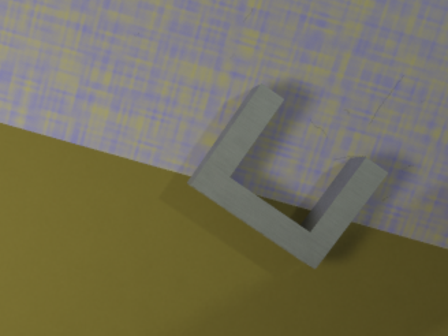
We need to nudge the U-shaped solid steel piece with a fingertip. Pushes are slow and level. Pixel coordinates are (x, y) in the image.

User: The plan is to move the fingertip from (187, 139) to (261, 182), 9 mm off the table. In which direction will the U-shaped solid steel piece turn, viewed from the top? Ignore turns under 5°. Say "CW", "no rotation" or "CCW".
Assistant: no rotation
